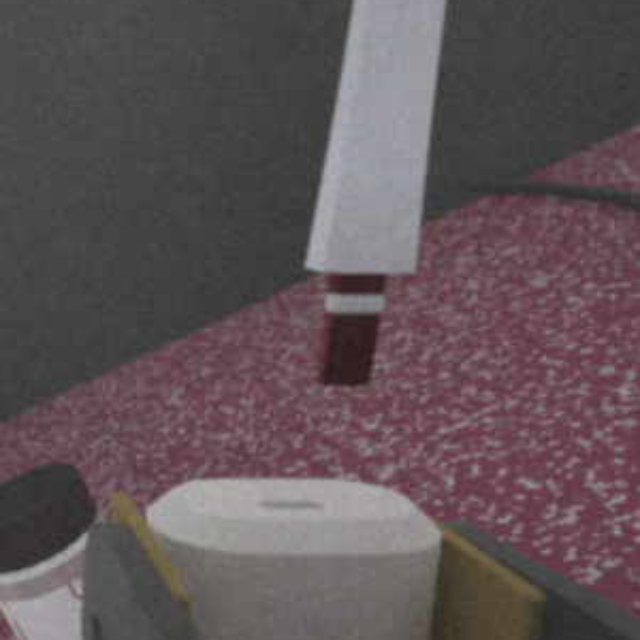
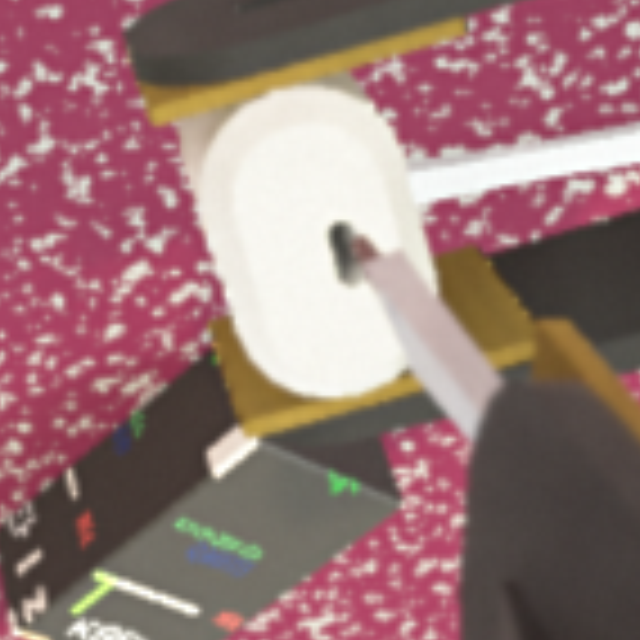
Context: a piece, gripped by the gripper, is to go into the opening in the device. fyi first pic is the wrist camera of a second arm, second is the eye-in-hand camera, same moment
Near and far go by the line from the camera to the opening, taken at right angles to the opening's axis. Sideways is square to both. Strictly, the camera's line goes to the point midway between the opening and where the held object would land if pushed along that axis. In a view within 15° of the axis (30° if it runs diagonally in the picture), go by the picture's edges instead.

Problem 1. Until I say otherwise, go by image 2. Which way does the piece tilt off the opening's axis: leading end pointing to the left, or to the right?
Left

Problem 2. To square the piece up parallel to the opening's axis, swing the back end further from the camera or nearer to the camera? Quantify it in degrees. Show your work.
Leading end at [370, 263]
20 mm back along its center line: [462, 381]
If it were straight, that would be at [446, 398]
The difference has a component of 7.8 px nearer to the camera
At about 17.78 px/mm, that's 7.8 / 17.78 = 0.4 mm
Its back end leans asin(0.4 / 20) = 1° that way, so its leading end points further from the camera
Answer: Further, 1 degree

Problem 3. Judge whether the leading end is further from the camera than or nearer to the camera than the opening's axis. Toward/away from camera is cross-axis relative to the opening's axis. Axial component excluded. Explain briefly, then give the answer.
Image 2: leading end at [370, 263], opening at [346, 255]
Image 1: leading end at [342, 383], opening at [291, 504]
Let g be the gap along the axis, d the offset away from image 2's camera, and s the offset to the right in image 2
s ≈ 1.0 mm
In image 2 it looks 1.1 mm out along the axis: 0.39 g + 0.92 d - 0.01 s = 1.1
In image 1 it looks 9.3 mm out along the axis: 0.95 g - 0.17 d - 0.25 s = 9.3
Solving: g = 9.5 mm, d = -2.8 mm
Answer: Nearer

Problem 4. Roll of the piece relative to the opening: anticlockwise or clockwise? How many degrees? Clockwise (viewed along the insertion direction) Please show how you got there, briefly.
Across its leading end, its midline runs from [361, 267] to [378, 259]
Matched to the opening, that would run from [361, 266] to [379, 261]
So it's rolled about 9° anticlockwise
Answer: Anticlockwise, 9 degrees
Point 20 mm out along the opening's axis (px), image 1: [312, 243]
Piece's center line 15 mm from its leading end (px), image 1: [373, 179]
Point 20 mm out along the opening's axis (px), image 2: [412, 376]
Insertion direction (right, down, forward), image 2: [0.00, -0.24, 0.97]
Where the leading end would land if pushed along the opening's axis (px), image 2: [341, 213]
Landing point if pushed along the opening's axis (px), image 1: [331, 505]
